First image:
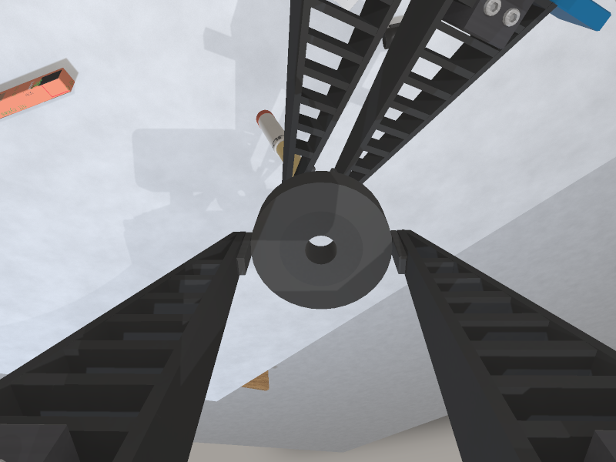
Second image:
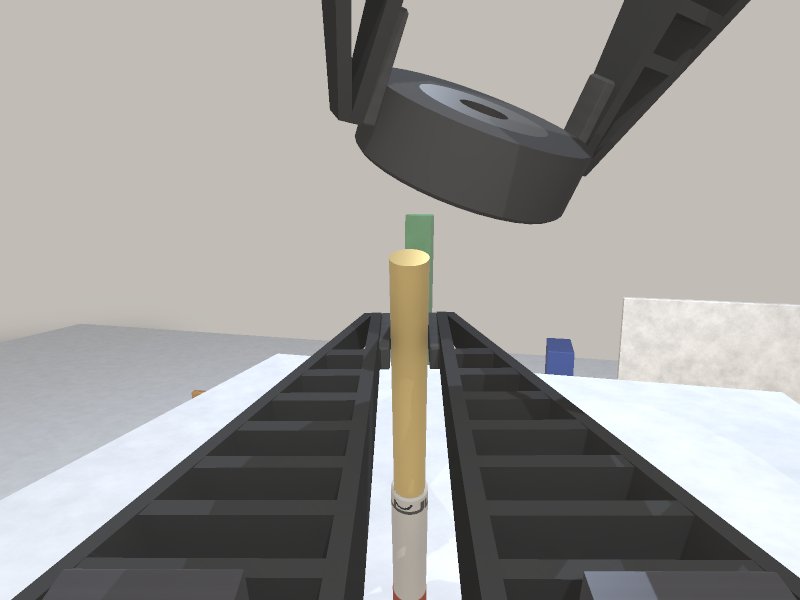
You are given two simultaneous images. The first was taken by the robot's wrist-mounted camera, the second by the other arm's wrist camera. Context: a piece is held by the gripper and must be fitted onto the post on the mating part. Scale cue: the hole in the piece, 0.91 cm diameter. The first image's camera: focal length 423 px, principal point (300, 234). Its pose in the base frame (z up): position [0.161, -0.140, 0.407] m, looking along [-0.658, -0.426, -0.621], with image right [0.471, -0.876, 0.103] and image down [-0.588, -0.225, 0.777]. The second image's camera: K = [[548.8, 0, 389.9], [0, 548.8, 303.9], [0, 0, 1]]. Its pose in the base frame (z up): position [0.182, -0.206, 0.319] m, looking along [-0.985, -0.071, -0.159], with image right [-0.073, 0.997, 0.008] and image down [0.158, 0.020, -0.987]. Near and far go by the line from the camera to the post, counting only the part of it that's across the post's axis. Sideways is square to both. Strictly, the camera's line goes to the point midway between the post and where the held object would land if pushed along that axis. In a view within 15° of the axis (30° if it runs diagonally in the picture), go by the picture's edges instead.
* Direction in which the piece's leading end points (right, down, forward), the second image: [-0.31, 0.81, 0.49]
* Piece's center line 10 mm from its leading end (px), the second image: (479, 119)
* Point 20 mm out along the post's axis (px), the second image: (409, 157)
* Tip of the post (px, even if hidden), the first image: (327, 214)
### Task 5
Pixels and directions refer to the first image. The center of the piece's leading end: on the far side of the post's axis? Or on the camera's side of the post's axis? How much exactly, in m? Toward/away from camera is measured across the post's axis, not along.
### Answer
Camera's side, 0.007 m
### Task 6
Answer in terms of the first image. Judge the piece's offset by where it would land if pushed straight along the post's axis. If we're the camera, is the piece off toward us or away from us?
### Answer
toward us
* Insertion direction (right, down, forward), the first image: [-0.26, -0.52, 0.81]
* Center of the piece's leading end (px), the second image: (458, 173)
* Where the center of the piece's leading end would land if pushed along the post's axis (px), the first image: (305, 207)
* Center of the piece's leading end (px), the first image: (320, 233)
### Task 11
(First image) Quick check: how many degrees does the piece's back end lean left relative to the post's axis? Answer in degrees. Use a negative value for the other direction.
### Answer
+11
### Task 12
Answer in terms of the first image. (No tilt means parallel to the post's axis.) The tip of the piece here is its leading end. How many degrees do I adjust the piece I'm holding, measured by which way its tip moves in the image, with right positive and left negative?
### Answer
-11°
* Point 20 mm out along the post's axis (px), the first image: (347, 244)
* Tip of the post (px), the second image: (409, 257)
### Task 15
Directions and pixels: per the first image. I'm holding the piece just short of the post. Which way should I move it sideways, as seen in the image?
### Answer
Right.
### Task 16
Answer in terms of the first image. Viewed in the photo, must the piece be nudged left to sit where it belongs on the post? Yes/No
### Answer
No
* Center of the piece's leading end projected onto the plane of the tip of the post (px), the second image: (454, 258)
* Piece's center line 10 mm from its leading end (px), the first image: (320, 247)
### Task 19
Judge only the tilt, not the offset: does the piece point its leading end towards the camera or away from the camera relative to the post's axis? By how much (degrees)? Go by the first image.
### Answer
Away, 16°
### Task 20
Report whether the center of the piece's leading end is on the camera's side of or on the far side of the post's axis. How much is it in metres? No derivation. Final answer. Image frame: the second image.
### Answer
0.000 m
